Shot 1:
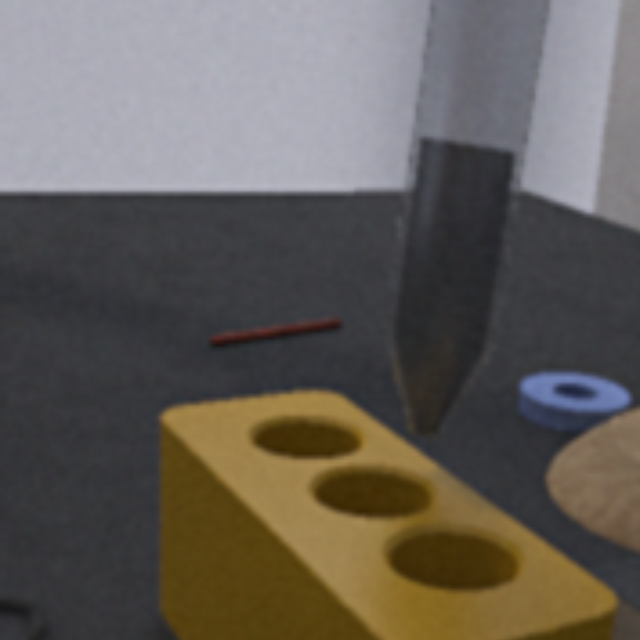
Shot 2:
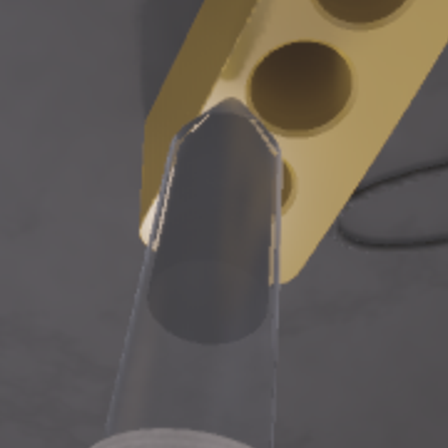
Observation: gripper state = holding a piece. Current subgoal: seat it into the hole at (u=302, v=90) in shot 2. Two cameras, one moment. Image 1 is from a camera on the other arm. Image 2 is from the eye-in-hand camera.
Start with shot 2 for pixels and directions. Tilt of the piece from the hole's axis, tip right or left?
right
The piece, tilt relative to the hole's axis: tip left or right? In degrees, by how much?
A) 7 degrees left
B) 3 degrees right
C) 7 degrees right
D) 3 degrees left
C
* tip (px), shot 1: (424, 435)
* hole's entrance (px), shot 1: (374, 490)
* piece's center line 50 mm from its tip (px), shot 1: (459, 205)
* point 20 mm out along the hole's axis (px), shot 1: (380, 399)
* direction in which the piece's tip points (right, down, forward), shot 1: [-0.16, 0.96, 0.25]
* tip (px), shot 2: (231, 108)
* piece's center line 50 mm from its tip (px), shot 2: (213, 255)
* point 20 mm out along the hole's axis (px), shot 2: (315, 136)
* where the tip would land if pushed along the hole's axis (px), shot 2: (229, 91)
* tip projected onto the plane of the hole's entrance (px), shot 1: (421, 466)
